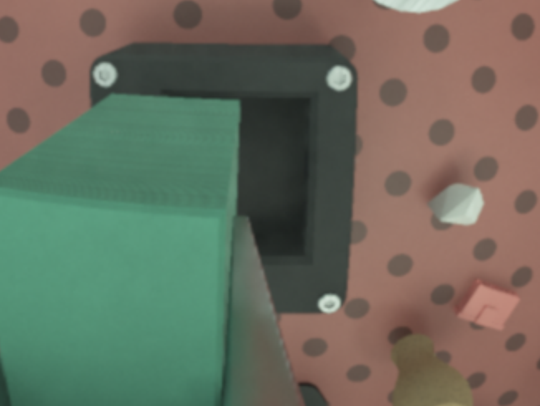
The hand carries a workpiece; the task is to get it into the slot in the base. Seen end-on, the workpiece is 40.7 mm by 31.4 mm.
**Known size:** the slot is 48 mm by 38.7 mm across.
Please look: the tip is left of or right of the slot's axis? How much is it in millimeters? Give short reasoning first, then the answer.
Tip at (174, 176), slot at (238, 182)
Gap along the axis ≈ 14.8 mm
Pushed straight in, it lands at (182, 158)
Its miss has a component of 60.5 px left
Scale that way ≈ 3.65 px/mm
Offset = 60.5 / 3.65 = 16.6 mm
=> left, 16.6 mm

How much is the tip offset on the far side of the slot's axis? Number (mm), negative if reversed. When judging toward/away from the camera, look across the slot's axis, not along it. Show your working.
Tip at (174, 176), slot at (238, 182)
Gap along the axis ≈ 14.8 mm
Pushed straight in, it lands at (182, 158)
Its miss has a component of 6.7 px closer to the camera
Scale that way ≈ 3.38 px/mm
Offset = 6.7 / 3.38 = 2.0 mm
=> -2.0

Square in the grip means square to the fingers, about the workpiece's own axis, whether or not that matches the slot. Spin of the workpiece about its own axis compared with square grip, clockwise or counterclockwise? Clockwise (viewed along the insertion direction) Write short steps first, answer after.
Across its tip, its midline runs from (116, 171) to (233, 179)
Square in the fingers, that would run from (116, 173) to (233, 177)
So it's rolled about 2° clockwise
=> clockwise
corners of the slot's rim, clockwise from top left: (167, 96), (311, 98), (306, 259), (171, 256)
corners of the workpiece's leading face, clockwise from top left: (116, 96), (236, 103), (231, 248), (117, 240)
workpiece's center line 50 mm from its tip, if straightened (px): (128, 268)
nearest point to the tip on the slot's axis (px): (235, 202)
